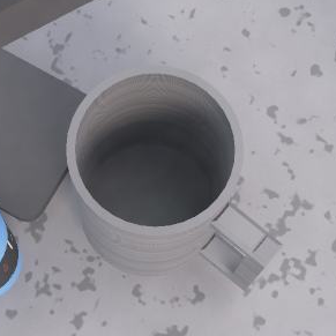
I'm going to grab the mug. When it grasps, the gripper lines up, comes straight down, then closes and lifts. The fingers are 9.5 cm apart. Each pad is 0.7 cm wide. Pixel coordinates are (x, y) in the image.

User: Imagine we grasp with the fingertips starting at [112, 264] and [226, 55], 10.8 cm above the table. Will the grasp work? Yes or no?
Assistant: No
